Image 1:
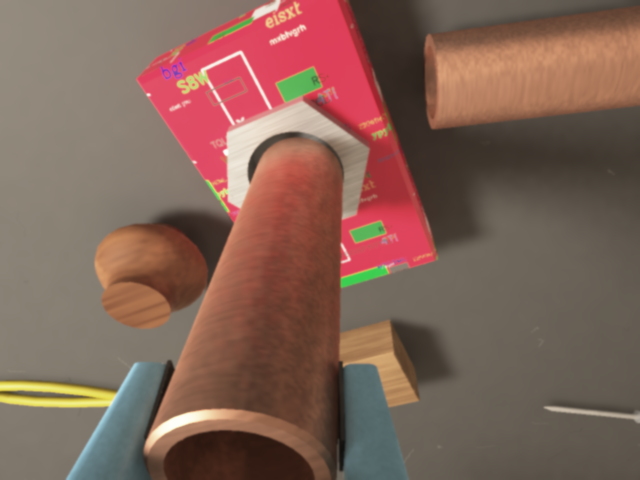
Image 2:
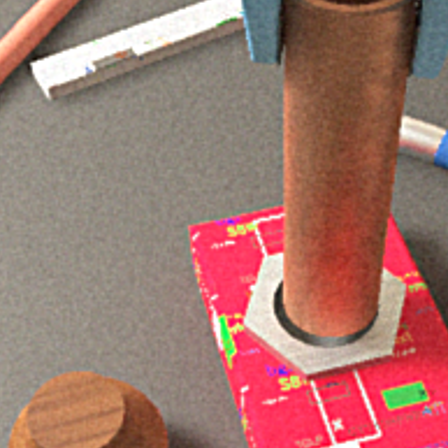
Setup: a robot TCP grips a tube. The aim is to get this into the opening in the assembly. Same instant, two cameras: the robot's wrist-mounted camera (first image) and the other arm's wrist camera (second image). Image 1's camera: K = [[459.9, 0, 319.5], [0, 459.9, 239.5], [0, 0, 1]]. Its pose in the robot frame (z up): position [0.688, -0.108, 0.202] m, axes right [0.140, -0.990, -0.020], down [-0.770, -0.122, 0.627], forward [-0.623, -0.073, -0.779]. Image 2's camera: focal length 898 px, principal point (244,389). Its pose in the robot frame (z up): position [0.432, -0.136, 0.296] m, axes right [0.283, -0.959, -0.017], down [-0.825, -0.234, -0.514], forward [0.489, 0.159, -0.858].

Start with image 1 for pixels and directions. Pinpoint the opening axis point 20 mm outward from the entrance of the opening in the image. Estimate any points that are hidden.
(291,208)
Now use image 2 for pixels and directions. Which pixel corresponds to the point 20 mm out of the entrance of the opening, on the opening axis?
(329,264)
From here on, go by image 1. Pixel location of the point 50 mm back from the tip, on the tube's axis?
(282,262)
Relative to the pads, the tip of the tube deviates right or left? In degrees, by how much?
right, 2°
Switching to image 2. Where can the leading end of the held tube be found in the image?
(330,300)
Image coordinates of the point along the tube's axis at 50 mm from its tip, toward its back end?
(339,177)
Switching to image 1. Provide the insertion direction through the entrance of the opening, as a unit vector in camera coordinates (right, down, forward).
[0.02, -0.63, 0.78]
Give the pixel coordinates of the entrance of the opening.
(295,176)
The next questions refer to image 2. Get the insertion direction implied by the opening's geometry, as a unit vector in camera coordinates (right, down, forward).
[0.02, 0.51, 0.86]
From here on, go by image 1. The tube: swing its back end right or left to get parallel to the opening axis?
right
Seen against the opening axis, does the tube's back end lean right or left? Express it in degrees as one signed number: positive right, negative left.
-2
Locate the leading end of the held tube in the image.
(299,179)
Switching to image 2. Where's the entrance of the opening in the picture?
(325,303)
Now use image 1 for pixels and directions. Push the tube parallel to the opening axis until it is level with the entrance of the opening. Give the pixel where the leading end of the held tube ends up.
(299,176)
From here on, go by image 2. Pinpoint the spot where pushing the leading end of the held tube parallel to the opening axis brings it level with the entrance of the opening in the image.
(330,304)
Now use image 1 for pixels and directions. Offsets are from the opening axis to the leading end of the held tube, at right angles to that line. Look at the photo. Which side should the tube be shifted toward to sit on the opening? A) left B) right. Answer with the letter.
A
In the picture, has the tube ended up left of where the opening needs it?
No
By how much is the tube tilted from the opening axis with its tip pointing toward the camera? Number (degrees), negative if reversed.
-6
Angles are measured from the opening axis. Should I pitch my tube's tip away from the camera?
No.
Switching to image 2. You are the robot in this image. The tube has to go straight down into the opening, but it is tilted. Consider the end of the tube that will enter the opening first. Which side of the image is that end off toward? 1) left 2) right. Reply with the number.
2
